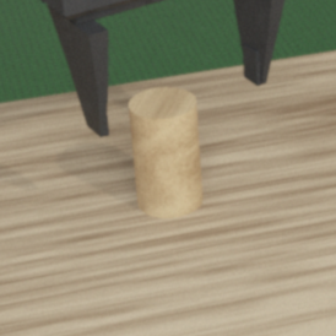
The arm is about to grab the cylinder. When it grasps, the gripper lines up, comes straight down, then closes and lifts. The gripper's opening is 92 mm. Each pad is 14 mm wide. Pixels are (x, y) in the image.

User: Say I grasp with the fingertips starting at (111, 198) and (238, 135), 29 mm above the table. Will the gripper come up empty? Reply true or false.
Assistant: false
